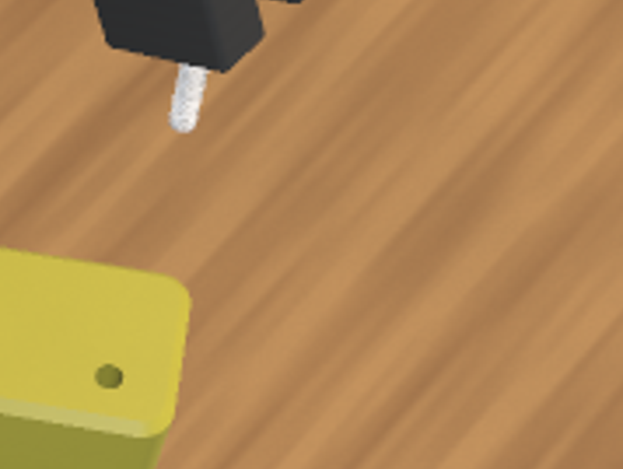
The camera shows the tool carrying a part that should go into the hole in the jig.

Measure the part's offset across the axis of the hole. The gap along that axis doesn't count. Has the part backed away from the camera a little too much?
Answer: No

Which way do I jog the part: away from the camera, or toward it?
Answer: away
